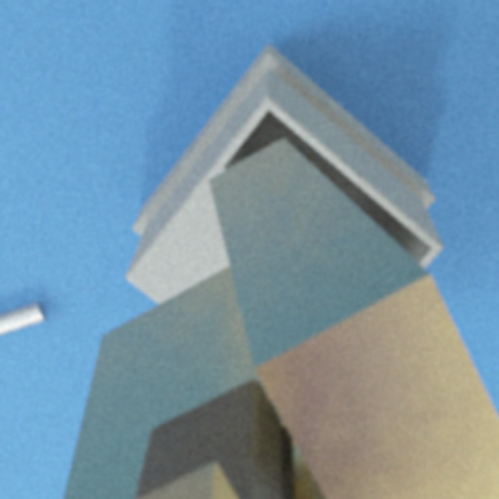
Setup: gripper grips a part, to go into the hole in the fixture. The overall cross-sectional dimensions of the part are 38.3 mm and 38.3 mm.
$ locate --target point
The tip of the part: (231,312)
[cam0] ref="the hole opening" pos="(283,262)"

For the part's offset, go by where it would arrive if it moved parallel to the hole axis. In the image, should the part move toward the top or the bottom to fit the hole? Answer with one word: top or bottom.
bottom
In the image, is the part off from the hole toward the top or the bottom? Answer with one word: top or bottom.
top
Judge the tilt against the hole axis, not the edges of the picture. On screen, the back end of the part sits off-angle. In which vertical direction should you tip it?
Down
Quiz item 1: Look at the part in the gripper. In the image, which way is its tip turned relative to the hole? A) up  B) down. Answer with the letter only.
B
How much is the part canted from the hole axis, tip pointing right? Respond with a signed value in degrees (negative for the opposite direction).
-5
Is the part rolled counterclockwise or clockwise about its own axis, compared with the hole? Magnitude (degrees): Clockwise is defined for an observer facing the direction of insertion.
Clockwise, 23 deg
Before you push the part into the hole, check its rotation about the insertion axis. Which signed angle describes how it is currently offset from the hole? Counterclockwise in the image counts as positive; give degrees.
-23°
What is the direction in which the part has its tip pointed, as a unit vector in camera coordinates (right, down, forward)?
[-0.08, -0.36, 0.93]
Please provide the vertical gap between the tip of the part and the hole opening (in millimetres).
38.6 mm
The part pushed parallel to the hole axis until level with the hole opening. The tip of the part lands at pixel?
(238,248)
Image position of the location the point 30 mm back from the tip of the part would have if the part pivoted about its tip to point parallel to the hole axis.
(223,381)
